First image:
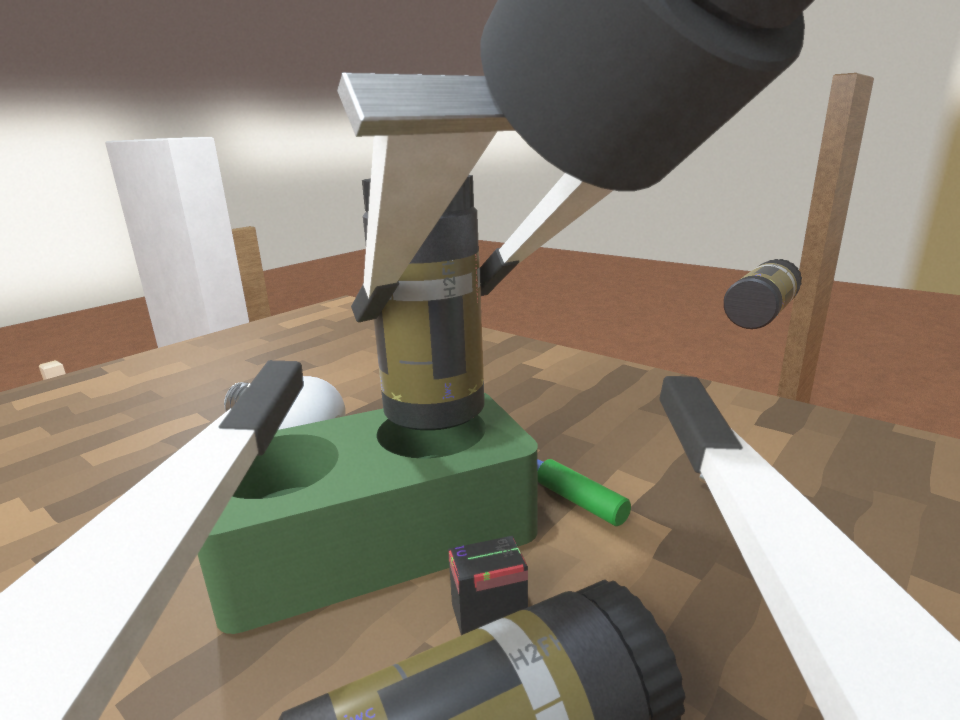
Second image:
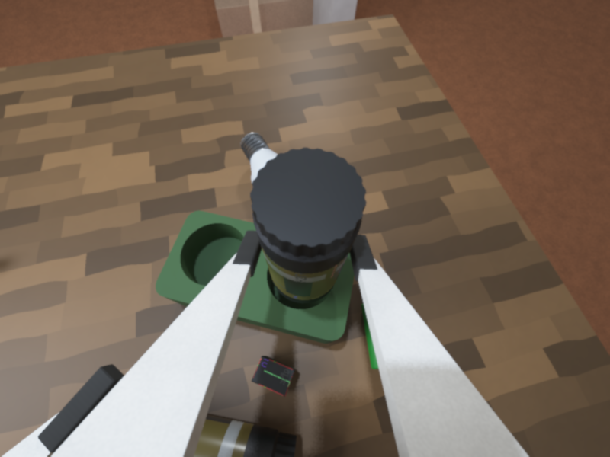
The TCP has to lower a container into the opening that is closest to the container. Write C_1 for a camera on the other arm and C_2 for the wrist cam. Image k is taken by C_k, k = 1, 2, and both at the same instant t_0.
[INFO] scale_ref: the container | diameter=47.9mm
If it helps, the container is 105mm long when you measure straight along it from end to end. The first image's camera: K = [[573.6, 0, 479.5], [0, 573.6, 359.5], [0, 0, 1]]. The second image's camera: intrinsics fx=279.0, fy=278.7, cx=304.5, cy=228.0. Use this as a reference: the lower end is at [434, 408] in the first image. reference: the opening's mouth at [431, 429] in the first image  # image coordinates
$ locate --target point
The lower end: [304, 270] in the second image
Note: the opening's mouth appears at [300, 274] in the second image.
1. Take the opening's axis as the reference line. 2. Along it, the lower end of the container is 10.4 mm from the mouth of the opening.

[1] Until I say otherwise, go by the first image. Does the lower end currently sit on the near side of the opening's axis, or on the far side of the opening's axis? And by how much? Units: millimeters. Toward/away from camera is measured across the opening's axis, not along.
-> Far side, 1.1 mm
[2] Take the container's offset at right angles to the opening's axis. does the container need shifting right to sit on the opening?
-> no
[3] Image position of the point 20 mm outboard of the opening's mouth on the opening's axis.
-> [428, 391]
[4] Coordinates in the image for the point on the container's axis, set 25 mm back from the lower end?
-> [431, 359]
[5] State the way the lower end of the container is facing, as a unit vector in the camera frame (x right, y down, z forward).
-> [0.04, 0.93, 0.36]
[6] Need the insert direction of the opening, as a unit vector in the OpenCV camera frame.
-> [0.03, 0.93, 0.37]
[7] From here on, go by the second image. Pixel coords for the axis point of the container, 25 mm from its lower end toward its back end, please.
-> [304, 259]
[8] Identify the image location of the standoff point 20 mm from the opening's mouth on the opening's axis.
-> [300, 266]
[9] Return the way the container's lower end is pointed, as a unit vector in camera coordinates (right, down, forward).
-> [-0.02, 0.43, 0.90]
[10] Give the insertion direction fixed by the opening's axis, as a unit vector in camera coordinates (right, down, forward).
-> [-0.01, 0.42, 0.91]
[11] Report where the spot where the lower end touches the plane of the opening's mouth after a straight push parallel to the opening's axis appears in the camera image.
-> [304, 274]
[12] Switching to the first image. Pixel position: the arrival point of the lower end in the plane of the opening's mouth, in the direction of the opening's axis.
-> [435, 428]
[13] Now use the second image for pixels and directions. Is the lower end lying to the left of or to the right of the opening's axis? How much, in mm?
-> Right, 2.4 mm
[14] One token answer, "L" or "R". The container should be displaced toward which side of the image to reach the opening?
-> L
